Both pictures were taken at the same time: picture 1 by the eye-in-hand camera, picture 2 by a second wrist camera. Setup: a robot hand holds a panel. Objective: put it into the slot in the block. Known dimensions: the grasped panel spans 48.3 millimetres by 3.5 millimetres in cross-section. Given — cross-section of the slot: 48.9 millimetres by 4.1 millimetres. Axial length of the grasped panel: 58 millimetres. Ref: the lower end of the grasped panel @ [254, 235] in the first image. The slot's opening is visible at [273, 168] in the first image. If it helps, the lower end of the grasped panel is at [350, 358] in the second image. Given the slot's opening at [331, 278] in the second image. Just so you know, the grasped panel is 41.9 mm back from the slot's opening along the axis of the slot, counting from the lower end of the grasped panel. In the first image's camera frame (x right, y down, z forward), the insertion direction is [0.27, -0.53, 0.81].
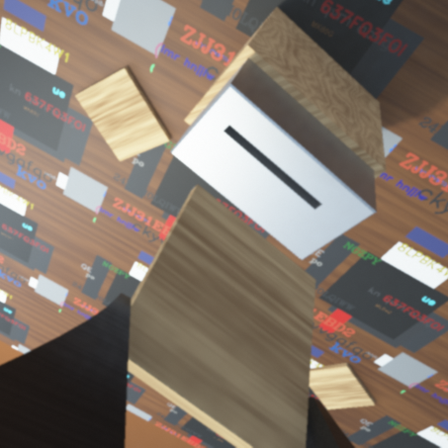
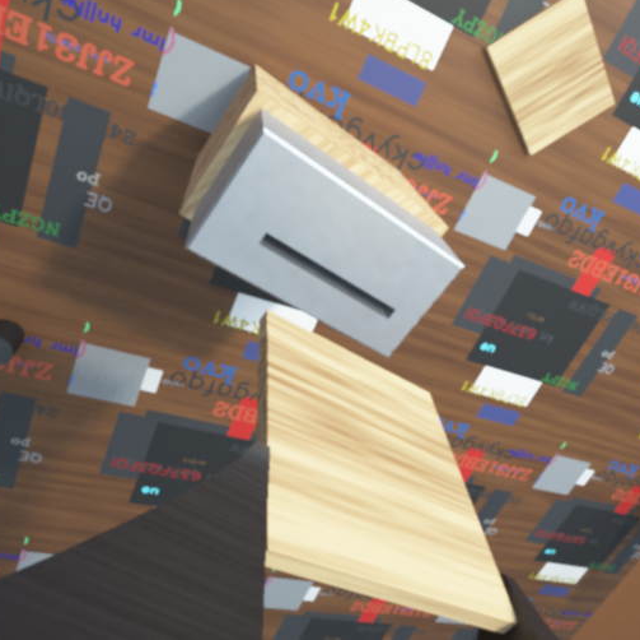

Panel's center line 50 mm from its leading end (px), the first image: [215, 381]
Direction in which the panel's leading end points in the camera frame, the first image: [0.25, -0.49, 0.83]
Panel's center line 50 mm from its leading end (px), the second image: [390, 546]
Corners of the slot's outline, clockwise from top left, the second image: [266, 232], [396, 309], [388, 319], [258, 243]
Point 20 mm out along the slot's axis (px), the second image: [340, 310]
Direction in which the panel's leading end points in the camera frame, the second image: [-0.17, -0.50, 0.85]
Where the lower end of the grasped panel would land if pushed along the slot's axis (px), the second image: [328, 281]
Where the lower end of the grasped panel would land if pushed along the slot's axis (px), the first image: [275, 167]
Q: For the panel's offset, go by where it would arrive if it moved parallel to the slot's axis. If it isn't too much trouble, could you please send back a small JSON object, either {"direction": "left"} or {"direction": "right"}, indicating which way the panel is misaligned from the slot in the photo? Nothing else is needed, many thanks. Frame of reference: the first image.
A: {"direction": "right"}
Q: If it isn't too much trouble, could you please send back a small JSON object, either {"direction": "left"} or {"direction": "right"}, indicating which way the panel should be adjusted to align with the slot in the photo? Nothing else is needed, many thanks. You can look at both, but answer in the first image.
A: {"direction": "left"}
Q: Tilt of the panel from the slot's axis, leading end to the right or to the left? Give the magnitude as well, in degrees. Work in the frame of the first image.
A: Left, 1°
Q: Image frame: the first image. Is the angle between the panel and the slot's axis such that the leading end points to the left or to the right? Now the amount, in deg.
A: Left, 1°
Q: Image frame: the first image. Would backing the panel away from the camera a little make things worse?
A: No
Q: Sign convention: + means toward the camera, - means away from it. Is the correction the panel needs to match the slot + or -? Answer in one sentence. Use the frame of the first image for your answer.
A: The correction is -.
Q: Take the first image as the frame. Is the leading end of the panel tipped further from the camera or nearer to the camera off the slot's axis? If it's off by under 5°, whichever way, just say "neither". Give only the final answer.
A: neither
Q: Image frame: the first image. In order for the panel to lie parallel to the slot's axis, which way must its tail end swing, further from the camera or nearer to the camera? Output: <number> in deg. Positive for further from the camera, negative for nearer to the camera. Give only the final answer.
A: 3
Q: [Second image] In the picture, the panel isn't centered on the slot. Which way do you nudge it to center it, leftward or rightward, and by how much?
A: Rightward, 1.1 mm
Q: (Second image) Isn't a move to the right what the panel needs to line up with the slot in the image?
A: Yes
